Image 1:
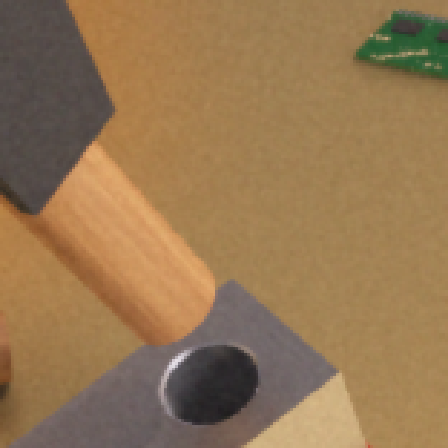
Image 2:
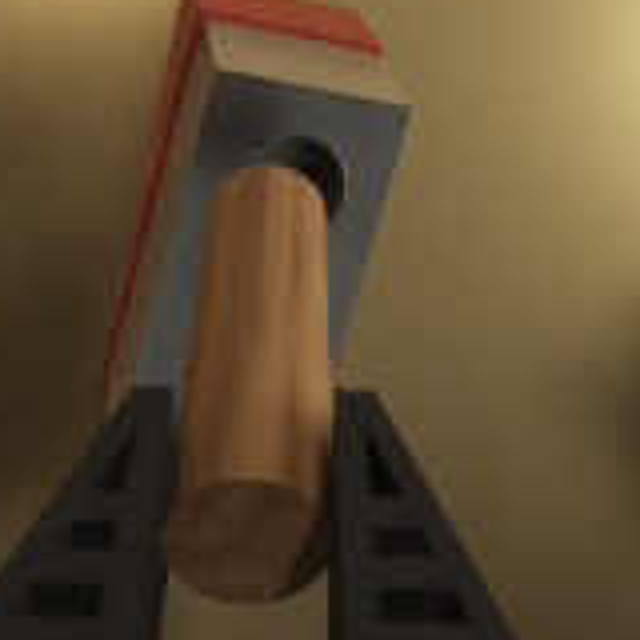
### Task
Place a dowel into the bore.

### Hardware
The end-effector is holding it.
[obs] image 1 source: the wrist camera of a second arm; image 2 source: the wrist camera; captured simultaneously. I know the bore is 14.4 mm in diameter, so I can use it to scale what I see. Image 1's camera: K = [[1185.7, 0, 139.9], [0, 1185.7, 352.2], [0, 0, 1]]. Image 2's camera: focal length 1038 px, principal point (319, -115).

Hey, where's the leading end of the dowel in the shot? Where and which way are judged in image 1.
(173, 303)
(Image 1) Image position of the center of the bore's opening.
(209, 382)
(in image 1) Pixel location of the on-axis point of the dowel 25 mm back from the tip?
(70, 195)
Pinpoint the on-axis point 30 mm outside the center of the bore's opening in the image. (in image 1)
(141, 244)
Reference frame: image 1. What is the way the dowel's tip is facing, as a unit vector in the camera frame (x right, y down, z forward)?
[0.54, 0.53, 0.65]
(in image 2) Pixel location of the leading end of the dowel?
(266, 214)
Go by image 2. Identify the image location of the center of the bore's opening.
(291, 189)
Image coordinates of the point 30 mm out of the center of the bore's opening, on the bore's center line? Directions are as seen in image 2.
(336, 323)
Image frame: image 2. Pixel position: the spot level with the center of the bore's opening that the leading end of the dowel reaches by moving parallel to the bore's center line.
(254, 170)
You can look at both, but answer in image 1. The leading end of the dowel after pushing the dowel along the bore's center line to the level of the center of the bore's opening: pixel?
(198, 354)
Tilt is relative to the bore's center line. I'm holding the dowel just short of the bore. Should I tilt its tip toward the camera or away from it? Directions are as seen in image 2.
Away from the camera.
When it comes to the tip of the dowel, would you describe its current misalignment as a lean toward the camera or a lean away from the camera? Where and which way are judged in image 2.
Toward
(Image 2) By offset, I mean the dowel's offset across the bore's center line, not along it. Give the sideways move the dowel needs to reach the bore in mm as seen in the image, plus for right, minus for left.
+3.8 mm
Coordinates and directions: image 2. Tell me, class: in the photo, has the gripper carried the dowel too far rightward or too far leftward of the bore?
It has carried it too far leftward.
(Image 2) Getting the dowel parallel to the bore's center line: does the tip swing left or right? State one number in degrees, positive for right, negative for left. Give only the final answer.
-12
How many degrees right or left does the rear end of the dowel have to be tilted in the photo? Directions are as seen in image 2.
12° right.
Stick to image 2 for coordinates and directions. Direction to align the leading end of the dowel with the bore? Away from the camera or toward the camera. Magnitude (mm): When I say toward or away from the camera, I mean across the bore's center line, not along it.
away, 4.3 mm
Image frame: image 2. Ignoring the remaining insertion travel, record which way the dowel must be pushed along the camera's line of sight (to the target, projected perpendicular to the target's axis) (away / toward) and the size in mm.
Away, 4.3 mm
